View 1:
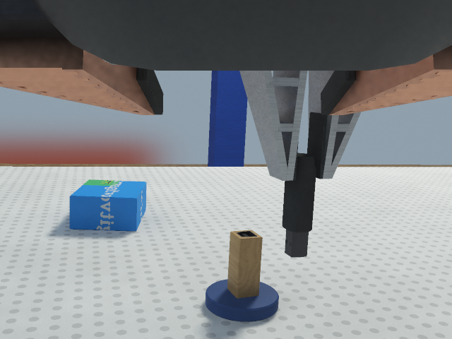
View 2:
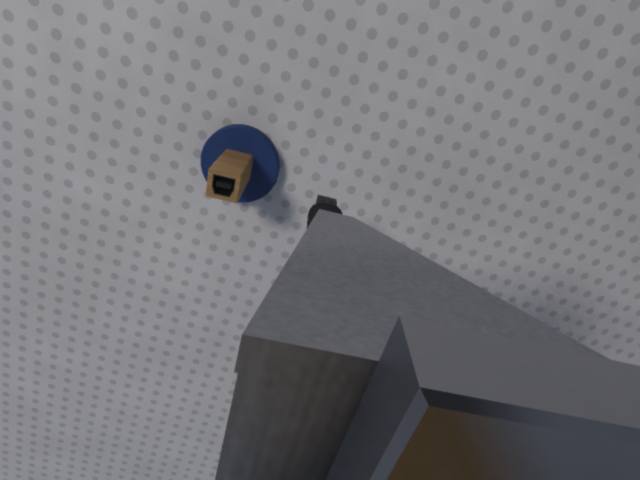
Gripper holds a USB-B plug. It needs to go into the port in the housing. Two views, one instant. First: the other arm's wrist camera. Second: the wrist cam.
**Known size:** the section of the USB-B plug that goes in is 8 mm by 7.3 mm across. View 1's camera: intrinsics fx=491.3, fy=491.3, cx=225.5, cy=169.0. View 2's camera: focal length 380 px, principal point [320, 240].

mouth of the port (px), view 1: [246, 234]
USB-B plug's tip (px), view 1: [294, 254]
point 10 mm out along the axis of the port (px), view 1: [247, 215]
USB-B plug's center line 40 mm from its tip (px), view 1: [301, 165]
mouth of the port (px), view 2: [223, 186]
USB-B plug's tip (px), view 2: [324, 204]
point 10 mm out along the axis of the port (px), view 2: [217, 194]
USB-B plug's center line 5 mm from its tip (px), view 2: [325, 209]
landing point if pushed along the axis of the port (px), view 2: [324, 201]
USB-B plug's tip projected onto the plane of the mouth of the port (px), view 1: [294, 262]
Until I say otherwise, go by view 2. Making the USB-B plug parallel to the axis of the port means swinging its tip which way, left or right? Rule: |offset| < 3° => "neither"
neither
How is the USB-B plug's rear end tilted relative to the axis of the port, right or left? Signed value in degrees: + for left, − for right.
0
